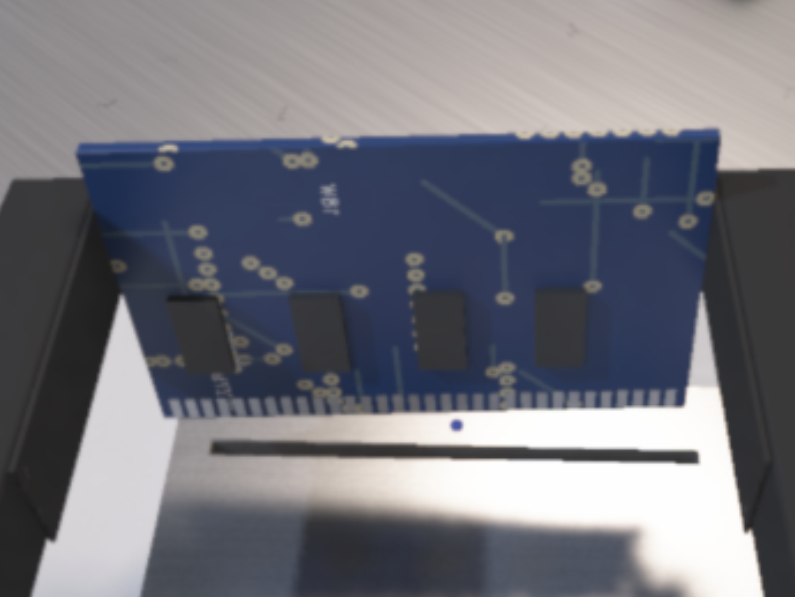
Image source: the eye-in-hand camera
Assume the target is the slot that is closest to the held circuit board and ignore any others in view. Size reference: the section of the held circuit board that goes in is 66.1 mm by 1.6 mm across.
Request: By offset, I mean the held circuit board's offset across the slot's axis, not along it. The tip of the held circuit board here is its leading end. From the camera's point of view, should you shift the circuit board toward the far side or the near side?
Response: The far side

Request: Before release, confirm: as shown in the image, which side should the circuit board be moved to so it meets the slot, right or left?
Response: Right

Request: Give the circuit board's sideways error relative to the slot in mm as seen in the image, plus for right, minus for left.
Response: -4 mm

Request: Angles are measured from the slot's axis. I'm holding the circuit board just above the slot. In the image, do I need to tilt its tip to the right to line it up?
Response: No

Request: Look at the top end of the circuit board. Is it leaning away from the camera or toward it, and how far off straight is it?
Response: Away from the camera, 5 degrees

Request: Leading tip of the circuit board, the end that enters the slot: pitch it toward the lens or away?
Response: Away

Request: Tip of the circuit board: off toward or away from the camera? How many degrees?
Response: Toward, 5°
